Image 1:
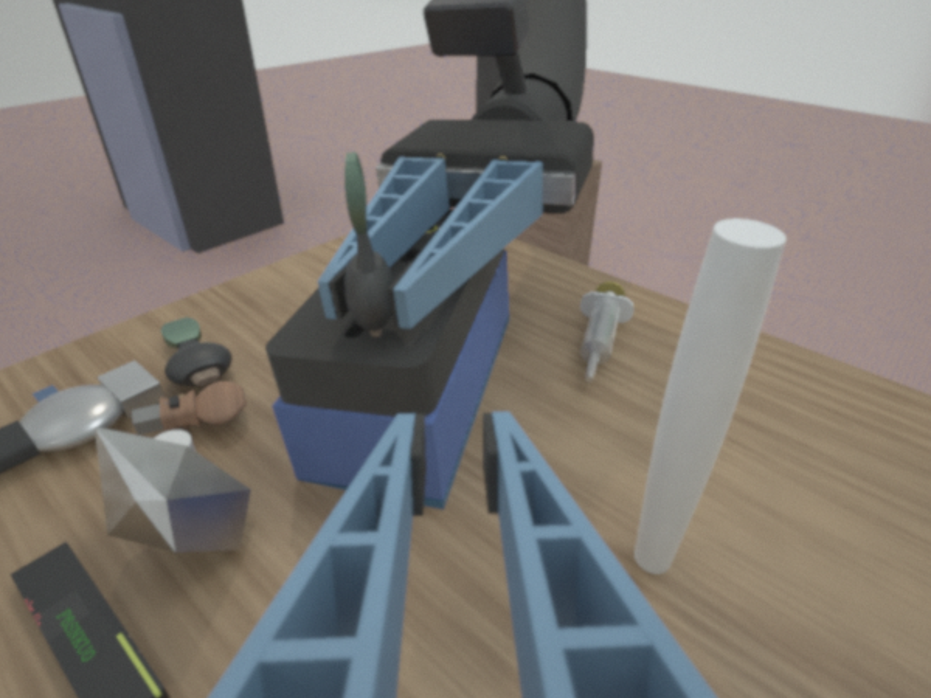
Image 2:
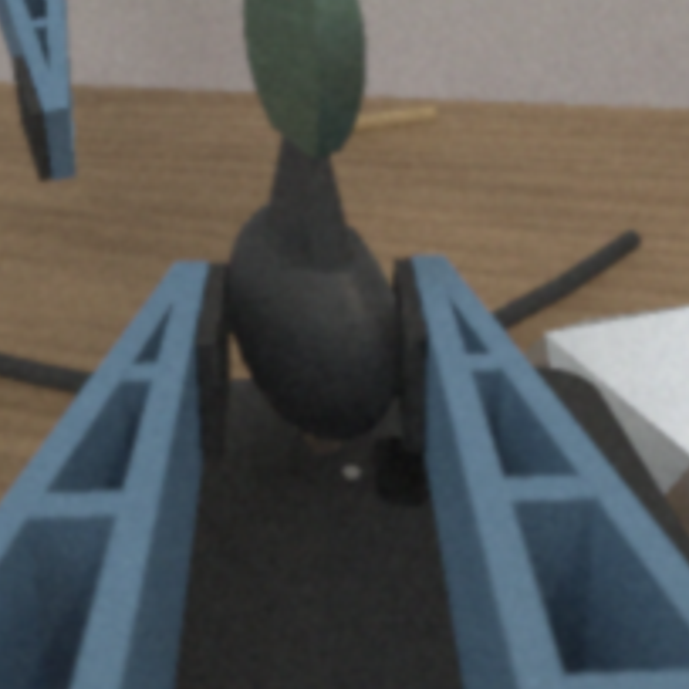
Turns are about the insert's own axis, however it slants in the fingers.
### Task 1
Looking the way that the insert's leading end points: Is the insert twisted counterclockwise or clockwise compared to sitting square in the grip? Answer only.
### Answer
counterclockwise

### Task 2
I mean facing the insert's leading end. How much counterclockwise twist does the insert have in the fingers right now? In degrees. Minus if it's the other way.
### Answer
-27

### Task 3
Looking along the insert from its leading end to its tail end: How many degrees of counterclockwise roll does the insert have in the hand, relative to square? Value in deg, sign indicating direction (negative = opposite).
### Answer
-27

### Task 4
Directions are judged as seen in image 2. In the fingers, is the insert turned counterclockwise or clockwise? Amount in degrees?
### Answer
27 degrees counterclockwise
